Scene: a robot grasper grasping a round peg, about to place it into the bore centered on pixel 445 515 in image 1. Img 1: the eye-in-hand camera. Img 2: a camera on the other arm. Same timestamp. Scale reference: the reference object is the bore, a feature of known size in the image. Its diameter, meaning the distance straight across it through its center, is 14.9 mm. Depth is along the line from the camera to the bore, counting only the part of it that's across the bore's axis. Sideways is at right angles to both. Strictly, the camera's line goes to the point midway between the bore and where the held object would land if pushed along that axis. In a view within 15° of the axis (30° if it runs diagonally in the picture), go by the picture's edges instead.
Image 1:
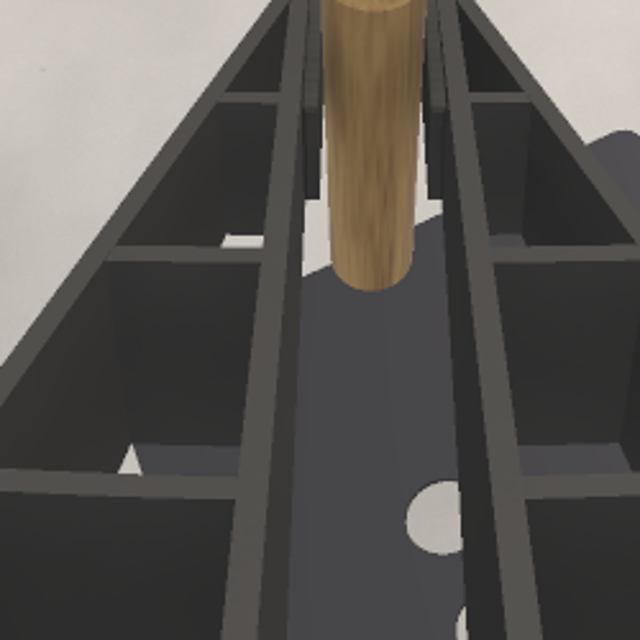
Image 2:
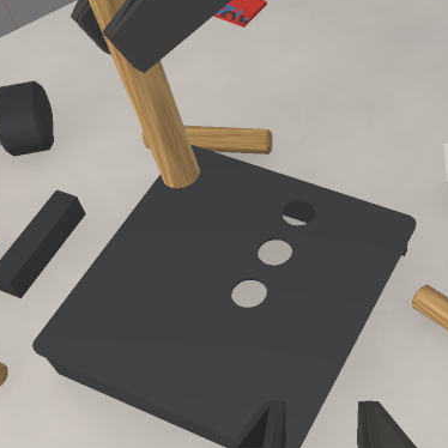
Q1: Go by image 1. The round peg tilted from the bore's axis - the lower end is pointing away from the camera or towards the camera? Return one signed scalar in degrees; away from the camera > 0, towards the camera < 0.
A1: +6
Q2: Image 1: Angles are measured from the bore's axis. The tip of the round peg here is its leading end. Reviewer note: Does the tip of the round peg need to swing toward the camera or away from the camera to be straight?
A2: The tip needs to swing 6° toward the camera.
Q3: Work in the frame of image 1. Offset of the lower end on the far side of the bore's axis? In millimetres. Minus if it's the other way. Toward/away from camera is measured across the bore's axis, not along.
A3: +12
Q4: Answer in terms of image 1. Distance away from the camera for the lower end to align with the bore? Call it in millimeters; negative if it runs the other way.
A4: -12
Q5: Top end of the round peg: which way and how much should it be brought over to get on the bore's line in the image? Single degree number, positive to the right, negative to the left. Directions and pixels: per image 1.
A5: -11°
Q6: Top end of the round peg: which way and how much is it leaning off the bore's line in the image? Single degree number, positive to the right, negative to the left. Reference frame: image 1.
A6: 11°
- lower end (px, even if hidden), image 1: (371, 258)
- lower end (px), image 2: (182, 178)
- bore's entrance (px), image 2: (248, 292)
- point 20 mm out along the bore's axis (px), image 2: (241, 262)
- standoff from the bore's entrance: 72 mm
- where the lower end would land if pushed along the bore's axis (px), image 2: (222, 308)
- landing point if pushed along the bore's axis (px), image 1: (450, 449)
